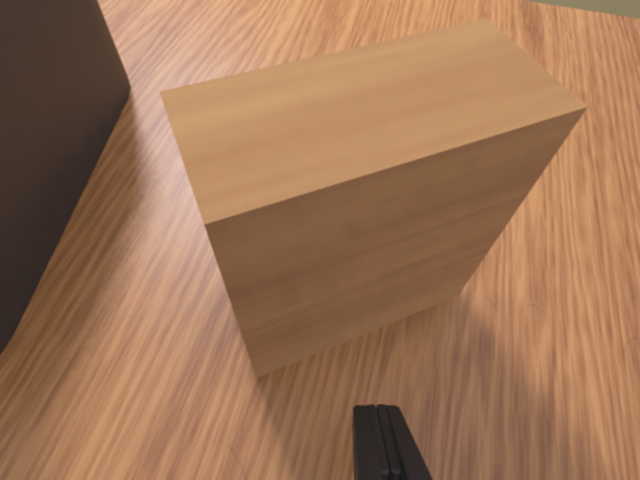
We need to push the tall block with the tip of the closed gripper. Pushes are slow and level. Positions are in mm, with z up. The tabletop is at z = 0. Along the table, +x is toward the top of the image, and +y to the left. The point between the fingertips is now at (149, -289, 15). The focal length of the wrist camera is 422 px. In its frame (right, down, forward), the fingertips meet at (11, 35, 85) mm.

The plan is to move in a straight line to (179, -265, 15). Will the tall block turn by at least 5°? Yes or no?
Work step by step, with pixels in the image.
The push goes from (374, 413) to (265, 282).
In the image, it goes mostly up.
The center of mass is at (354, 224). Projected to the push's height, it's at (347, 265).
The push's line passes left of the center of mass.
Pushing up, left of the center of mass, turns it clockwise.
Answer: Yes
